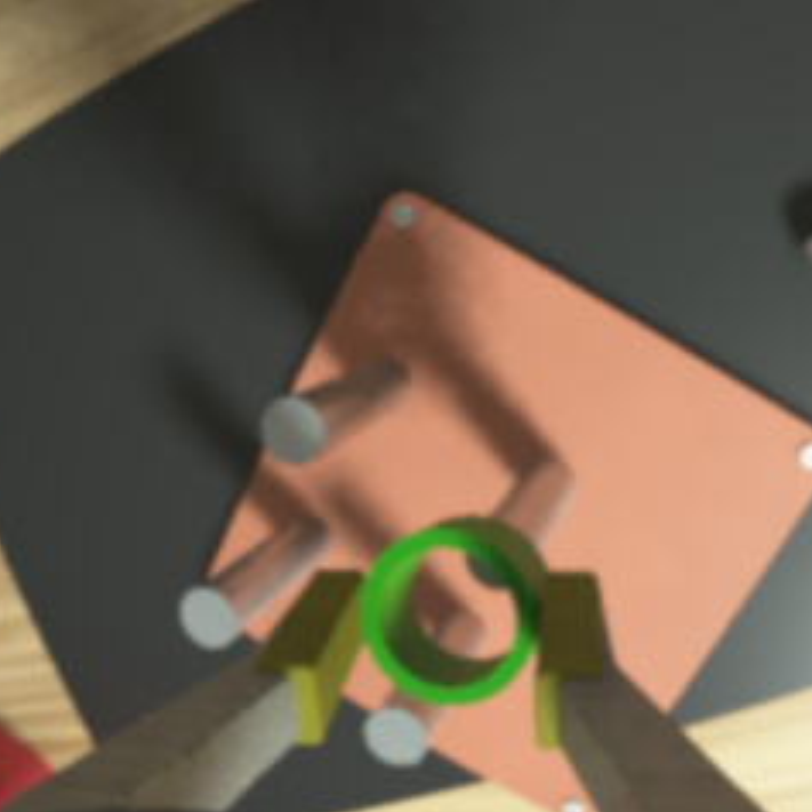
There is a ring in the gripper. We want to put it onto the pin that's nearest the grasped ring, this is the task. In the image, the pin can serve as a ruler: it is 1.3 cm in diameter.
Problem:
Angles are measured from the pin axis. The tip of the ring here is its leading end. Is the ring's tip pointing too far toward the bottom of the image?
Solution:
Yes
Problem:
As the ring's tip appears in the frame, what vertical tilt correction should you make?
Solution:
Tip tilted up
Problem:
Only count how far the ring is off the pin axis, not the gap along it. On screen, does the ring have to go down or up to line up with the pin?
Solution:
Up
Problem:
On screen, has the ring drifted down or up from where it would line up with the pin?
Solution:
Down
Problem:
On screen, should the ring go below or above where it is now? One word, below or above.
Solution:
above
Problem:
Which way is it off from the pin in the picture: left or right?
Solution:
Left
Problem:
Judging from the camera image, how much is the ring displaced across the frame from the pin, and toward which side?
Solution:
3.5 mm toward the left
